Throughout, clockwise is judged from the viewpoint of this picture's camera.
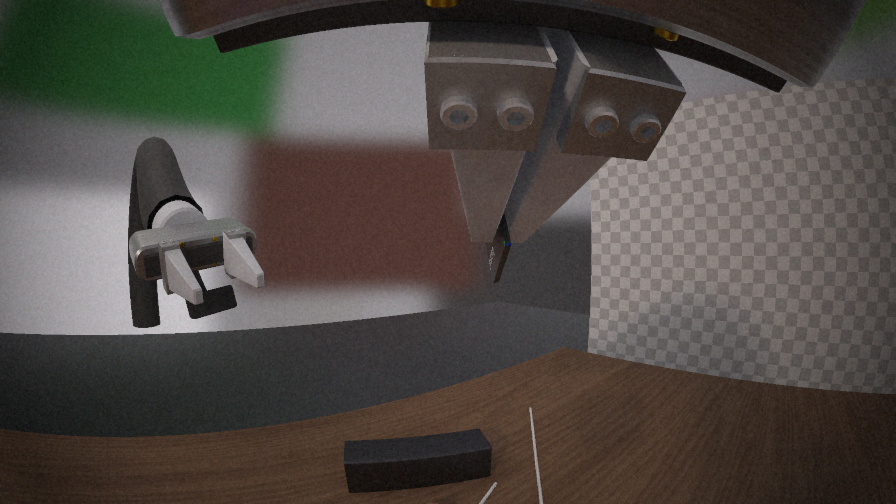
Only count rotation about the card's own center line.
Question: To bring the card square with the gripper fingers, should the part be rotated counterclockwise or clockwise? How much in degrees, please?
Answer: clockwise, 7.3 degrees

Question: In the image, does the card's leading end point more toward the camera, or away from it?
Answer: away

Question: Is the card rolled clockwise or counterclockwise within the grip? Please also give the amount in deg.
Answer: counterclockwise, 7.3 degrees
